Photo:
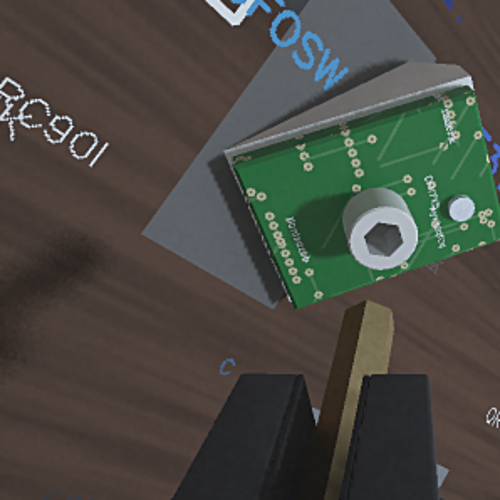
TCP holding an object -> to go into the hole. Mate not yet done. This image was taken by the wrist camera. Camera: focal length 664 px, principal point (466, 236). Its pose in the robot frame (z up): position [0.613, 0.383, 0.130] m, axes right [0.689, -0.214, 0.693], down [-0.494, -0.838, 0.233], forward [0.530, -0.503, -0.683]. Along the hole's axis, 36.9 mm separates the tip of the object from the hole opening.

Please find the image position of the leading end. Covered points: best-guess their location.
(370, 316)
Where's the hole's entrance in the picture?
(383, 239)
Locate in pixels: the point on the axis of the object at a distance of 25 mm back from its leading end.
(340, 465)
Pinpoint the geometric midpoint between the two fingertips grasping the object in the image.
(345, 430)
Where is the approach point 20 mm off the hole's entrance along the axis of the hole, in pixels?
(402, 290)
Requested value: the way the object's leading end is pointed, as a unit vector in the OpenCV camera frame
[0.03, -0.60, 0.80]
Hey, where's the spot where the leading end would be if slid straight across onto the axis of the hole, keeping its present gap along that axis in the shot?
(422, 346)
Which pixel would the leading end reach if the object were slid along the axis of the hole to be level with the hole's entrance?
(343, 213)
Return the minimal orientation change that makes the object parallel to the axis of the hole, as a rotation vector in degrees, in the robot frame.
[-5, 19, -3]
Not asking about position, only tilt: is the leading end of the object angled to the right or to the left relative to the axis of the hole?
right
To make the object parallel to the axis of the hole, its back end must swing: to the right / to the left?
right
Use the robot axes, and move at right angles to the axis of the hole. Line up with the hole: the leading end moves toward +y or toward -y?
-y
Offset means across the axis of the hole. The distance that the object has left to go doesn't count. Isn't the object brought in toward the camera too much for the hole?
Yes
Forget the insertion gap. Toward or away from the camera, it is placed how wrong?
Too much toward the camera
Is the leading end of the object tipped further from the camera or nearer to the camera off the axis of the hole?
nearer
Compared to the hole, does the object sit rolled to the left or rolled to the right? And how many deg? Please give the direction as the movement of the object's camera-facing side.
right, 10°
